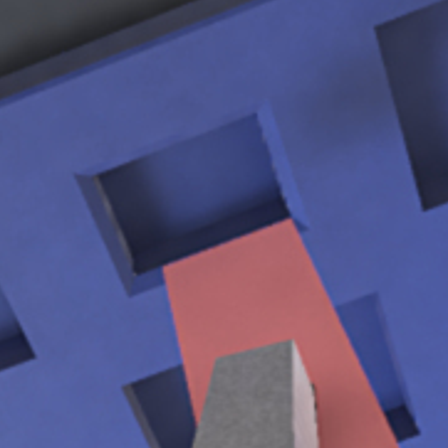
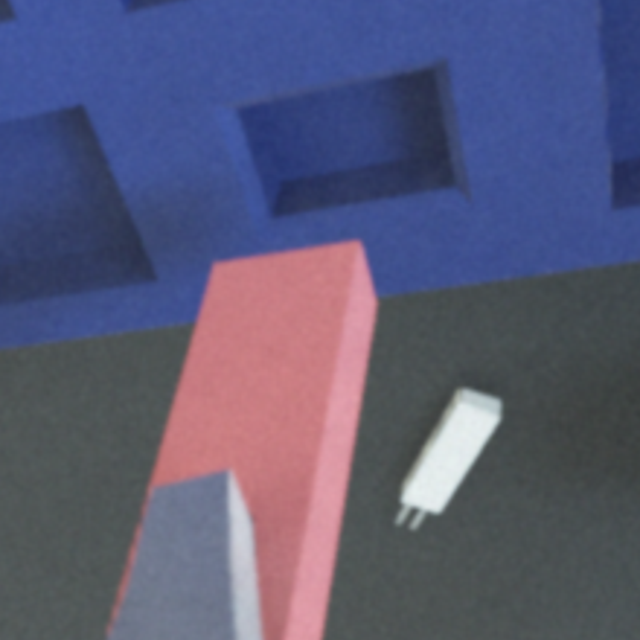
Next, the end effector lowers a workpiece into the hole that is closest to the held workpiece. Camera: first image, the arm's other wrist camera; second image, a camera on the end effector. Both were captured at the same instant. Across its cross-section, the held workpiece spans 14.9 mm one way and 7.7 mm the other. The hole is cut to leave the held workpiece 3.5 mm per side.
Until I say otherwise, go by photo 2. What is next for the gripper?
It's lined up and straight, so guide it straight in.
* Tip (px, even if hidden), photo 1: (237, 271)
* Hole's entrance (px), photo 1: (195, 202)
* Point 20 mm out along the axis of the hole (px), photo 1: (214, 266)
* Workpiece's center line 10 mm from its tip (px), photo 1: (250, 311)
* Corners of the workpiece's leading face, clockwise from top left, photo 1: (167, 267), (287, 222), (305, 275), (188, 319)
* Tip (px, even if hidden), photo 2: (296, 280)
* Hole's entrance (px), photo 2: (345, 156)
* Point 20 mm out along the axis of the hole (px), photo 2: (320, 273)
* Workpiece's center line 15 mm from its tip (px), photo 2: (272, 384)
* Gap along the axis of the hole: 21.6 mm
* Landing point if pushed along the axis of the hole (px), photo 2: (324, 154)
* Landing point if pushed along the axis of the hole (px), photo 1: (213, 201)
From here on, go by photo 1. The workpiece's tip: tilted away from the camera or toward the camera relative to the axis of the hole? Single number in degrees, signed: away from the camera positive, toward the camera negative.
0
